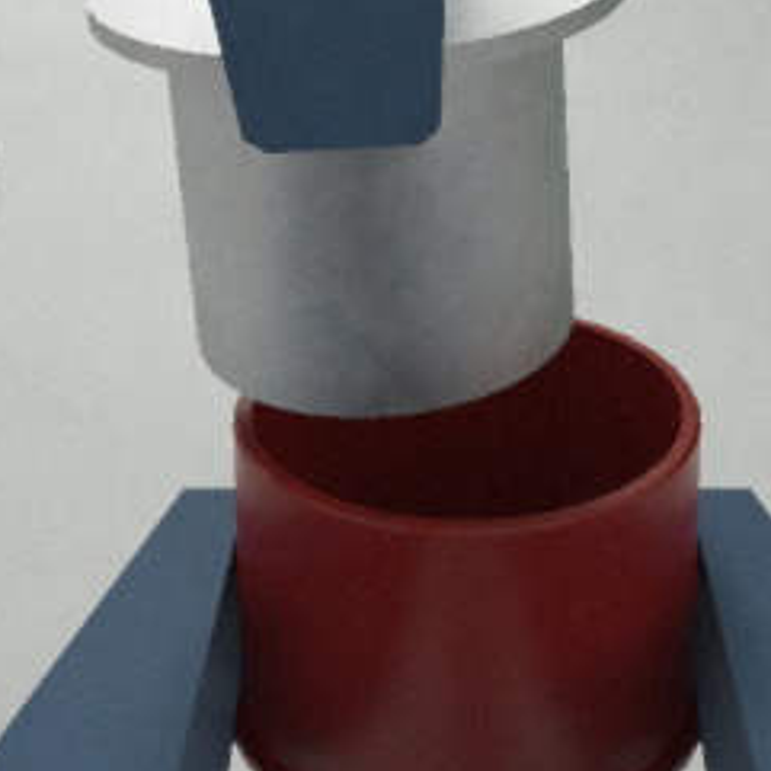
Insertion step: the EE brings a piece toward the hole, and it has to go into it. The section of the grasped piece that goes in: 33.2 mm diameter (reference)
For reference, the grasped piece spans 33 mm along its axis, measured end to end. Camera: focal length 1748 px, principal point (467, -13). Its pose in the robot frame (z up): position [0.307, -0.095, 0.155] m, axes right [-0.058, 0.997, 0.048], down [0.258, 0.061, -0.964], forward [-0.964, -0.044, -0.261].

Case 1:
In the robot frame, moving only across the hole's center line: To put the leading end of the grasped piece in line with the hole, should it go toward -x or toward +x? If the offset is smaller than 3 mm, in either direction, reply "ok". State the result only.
+x
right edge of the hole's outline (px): (680, 399)
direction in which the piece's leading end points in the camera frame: [0.06, 0.95, 0.30]
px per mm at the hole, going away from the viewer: 5.6
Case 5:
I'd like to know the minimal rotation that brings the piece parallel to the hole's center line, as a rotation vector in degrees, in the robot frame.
[-3, -3, 0]
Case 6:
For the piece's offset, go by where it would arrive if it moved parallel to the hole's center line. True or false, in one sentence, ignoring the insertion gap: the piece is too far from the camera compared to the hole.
True, it is too far from the camera.
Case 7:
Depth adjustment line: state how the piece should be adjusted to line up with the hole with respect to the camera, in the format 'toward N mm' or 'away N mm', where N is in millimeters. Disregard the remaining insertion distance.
toward 4 mm
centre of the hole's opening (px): (467, 402)
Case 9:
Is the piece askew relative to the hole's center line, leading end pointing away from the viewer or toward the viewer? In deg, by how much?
away, 3 degrees
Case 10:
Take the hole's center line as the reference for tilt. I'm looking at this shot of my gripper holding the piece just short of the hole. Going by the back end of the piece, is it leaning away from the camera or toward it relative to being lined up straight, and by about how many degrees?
Toward the camera, 3°
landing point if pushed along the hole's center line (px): (387, 380)
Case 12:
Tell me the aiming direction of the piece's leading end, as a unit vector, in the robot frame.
[-0.05, 0.10, -0.99]
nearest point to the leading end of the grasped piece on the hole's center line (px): (467, 336)
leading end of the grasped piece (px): (386, 315)
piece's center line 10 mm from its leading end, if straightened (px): (385, 210)
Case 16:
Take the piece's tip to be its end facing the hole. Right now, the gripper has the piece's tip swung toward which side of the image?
Right
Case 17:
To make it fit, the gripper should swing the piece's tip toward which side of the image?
Left
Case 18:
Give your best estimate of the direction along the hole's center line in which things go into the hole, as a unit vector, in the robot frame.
[0.00, 0.05, -1.00]
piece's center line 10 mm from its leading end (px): (378, 212)
